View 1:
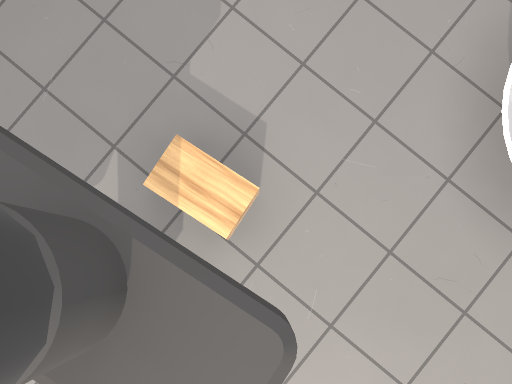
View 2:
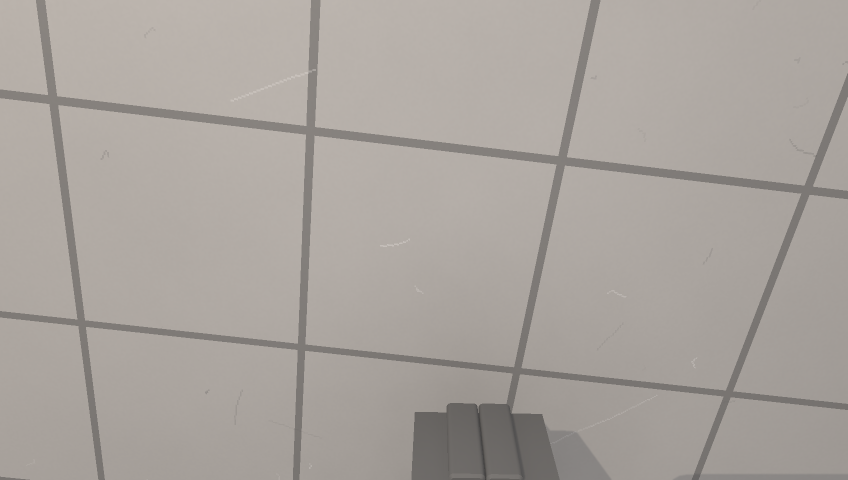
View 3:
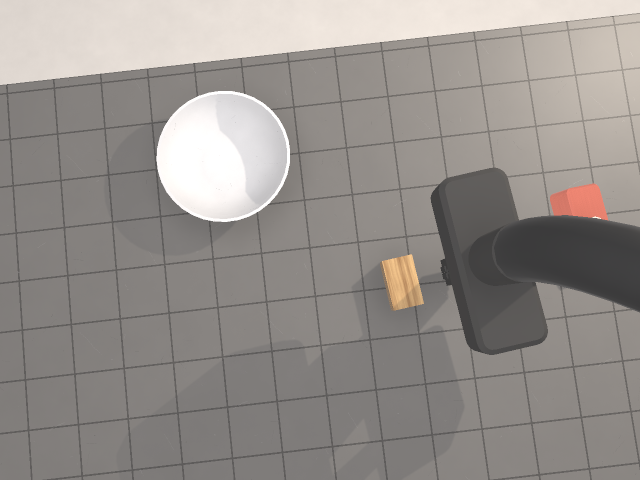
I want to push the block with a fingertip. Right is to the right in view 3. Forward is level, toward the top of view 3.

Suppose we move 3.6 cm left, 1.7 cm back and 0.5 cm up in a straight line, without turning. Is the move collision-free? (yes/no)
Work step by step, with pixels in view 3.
Path of the gripper's tip: (452, 270) to (418, 287)
Height above the table: 1.5 cm to 2.0 cm
After 2.8 cm, a finger hits the block at (417, 284).
Answer: no
